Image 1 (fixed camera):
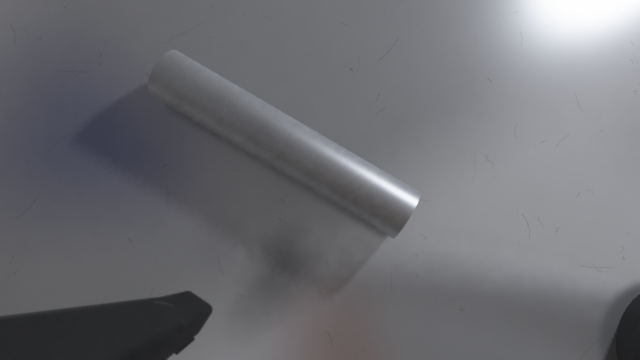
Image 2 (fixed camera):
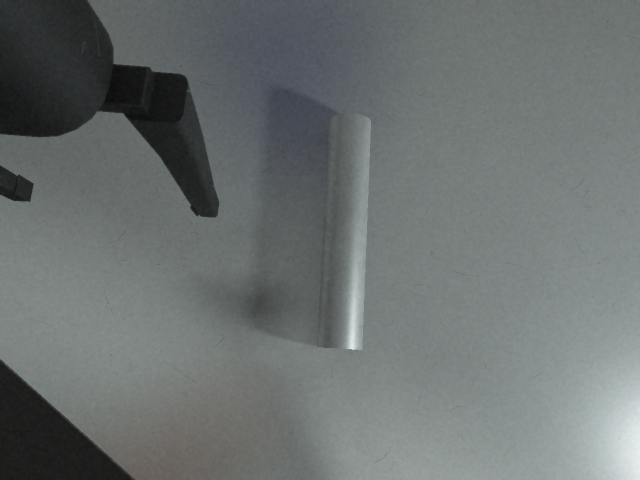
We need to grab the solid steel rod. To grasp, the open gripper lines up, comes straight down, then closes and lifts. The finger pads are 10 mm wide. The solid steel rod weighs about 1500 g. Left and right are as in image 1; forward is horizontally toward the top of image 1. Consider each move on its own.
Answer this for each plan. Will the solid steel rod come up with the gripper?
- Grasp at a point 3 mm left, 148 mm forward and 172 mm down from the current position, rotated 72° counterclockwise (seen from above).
No.
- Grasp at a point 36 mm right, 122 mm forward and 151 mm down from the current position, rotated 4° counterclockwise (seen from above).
No.
